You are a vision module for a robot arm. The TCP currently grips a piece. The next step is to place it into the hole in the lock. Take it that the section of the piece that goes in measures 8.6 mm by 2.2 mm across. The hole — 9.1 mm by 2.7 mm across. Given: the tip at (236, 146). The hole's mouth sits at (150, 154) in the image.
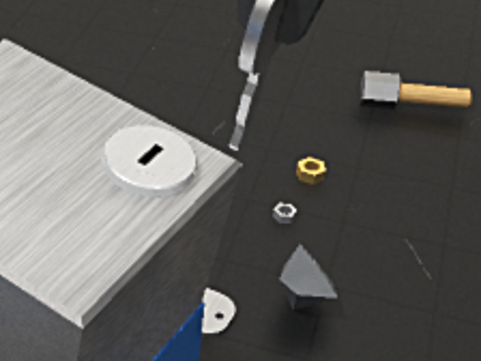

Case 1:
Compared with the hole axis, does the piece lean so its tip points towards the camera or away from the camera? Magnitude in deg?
Away, 3 degrees
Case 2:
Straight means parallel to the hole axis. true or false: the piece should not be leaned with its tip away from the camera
true
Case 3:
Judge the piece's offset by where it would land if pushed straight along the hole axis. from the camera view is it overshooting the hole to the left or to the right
to the right
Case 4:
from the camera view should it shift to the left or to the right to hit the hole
to the left
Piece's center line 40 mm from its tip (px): (273, 15)
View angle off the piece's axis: 48 degrees
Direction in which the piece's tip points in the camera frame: [-0.06, 0.70, 0.71]
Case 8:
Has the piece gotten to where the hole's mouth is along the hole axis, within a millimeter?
No
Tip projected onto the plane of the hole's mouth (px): (232, 162)
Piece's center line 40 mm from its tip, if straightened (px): (274, 11)
